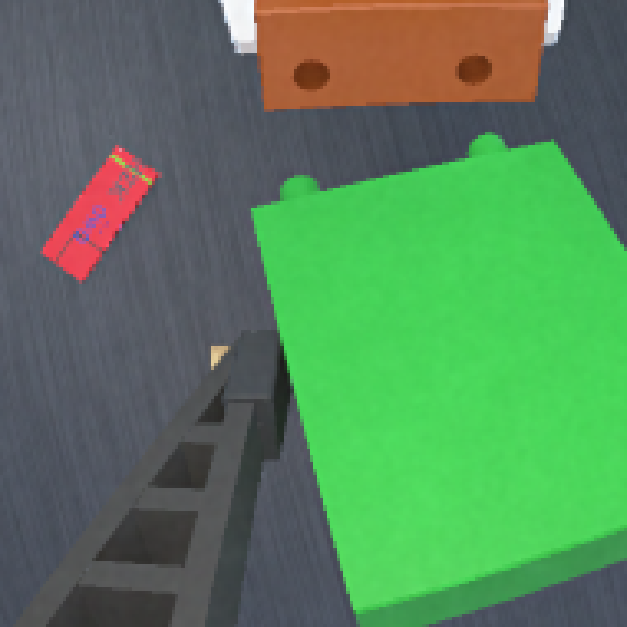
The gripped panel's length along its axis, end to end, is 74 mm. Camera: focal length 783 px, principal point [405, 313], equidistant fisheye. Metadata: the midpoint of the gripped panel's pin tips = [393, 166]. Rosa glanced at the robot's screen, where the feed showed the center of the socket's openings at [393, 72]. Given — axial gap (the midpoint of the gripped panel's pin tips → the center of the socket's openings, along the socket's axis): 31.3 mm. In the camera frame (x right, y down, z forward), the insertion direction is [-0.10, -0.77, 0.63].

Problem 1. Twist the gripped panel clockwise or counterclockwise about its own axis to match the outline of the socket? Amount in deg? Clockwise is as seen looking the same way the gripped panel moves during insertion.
clockwise, 4 deg
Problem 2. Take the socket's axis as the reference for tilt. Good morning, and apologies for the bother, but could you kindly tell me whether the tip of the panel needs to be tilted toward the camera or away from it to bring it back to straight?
Away
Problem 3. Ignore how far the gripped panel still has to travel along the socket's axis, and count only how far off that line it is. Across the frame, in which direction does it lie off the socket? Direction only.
left
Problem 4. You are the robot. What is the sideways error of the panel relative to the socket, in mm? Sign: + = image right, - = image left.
-2.5 mm
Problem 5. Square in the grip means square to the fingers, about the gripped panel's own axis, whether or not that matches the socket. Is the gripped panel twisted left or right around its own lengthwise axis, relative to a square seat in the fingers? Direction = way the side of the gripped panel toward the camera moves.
left
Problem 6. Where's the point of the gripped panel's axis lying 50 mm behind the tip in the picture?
[497, 407]
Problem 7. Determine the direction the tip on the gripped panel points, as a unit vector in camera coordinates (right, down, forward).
[-0.28, -0.75, 0.60]
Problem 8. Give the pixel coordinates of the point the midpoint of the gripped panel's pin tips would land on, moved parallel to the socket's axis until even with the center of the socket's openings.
[380, 68]
